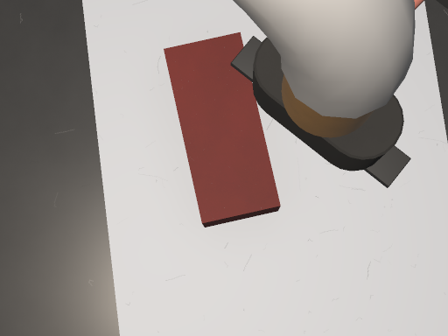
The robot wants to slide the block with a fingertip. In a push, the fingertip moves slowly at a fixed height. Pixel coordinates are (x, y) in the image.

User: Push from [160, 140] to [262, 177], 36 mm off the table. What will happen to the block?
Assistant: It slides, and turns counterclockwise by about 35° (seen from above).
